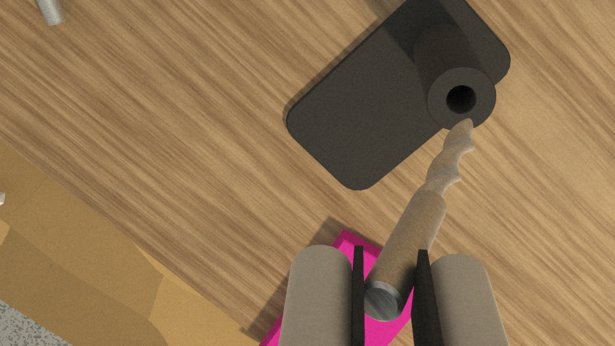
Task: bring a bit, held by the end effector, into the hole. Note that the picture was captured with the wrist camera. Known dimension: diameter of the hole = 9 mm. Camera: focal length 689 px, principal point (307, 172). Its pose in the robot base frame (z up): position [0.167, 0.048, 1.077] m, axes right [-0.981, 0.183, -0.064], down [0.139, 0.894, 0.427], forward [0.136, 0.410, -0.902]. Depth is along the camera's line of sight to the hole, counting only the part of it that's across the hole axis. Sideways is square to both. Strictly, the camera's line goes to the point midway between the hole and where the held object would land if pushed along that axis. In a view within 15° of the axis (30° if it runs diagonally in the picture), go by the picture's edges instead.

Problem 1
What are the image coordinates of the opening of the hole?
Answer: (461, 99)

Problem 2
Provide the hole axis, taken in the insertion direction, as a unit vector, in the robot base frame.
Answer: [0.00, 0.00, -1.00]

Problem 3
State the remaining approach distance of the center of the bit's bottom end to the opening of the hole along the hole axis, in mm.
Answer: 31.5 mm

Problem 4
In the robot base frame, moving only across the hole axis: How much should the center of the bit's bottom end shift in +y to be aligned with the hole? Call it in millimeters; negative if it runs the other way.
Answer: +2.5

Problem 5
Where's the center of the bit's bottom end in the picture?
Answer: (465, 131)

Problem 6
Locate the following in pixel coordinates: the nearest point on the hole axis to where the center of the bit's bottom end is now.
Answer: (477, 138)

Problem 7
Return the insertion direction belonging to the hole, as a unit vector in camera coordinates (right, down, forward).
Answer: [0.06, -0.43, 0.90]

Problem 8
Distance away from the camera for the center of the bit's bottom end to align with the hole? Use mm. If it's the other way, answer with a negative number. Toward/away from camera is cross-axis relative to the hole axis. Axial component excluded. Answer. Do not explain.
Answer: +3.1

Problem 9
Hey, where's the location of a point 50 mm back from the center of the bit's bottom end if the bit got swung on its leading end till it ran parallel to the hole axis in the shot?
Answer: (501, 224)

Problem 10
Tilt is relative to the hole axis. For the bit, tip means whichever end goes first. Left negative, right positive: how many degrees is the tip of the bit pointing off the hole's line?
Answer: 16°

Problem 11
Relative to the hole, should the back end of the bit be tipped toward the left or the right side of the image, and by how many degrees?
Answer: Toward the right side, 16 degrees

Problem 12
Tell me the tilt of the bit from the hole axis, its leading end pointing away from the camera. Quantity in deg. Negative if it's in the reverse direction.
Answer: +8

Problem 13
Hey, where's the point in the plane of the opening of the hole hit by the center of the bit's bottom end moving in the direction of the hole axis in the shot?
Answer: (451, 93)

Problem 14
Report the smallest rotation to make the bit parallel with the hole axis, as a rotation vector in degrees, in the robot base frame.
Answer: [-4, -17, 0]

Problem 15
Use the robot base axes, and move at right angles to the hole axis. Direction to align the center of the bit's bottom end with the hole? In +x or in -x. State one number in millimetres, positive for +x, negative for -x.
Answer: -2.8
